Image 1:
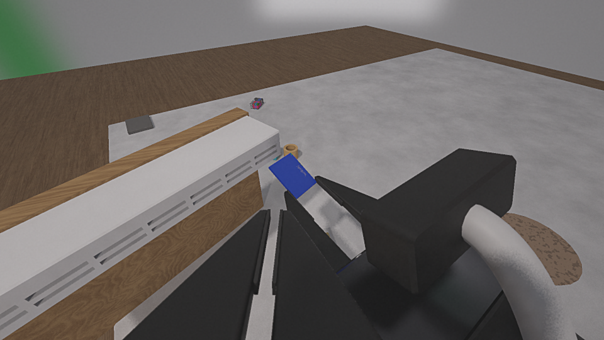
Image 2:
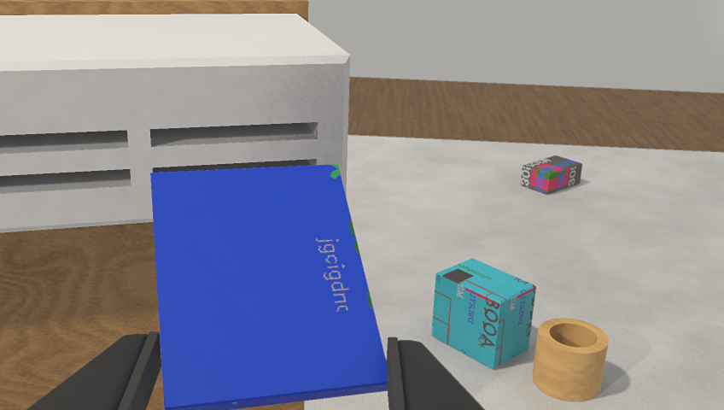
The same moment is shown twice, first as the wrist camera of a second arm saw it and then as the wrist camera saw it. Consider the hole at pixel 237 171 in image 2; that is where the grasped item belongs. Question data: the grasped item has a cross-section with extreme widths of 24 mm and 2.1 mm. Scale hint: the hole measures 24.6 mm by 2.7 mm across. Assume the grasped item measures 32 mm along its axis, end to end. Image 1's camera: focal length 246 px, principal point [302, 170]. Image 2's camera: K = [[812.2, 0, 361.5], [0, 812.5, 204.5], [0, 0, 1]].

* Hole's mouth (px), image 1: [266, 157]
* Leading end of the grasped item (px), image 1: [279, 159]
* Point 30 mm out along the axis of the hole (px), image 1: [293, 172]
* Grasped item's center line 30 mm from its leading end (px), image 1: [305, 188]
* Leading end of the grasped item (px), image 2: [246, 172]
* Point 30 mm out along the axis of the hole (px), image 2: [270, 254]
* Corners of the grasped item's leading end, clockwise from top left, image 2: [150, 171], [337, 163], [335, 173], [150, 182]
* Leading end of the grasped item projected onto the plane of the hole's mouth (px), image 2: [230, 136]
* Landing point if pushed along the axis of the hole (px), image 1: [265, 152]
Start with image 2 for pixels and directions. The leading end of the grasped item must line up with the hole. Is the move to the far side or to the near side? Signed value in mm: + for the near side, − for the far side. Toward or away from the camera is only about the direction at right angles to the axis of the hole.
-6
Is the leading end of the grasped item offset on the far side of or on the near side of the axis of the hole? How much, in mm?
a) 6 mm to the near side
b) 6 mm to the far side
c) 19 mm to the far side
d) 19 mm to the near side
a
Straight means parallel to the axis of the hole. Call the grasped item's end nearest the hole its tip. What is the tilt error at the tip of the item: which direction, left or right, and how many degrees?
Right, 11°
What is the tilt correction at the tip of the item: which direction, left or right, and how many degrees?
Left, 11°
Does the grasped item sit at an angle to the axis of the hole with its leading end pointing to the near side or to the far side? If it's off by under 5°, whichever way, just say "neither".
Near side
